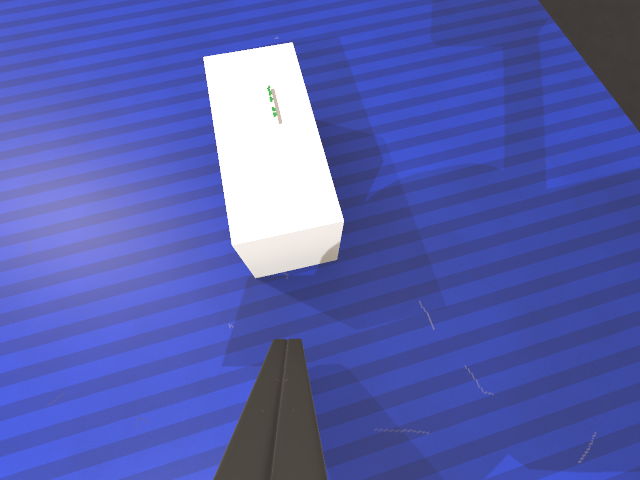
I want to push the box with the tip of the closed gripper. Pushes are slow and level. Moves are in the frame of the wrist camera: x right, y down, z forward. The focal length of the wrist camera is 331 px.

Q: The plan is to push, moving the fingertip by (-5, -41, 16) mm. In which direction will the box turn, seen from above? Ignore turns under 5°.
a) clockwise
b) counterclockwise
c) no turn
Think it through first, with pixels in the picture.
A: The push goes from (288, 350) to (281, 243).
In the picture, it goes mostly up.
The center of mass is at (273, 163). Projected to the push's height, it's at (276, 175).
The push's line passes through the center of mass.
Pushing up, through the center of mass, slides it with almost no turn.
Answer: c

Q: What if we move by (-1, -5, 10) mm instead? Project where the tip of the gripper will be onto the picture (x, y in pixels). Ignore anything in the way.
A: (288, 330)
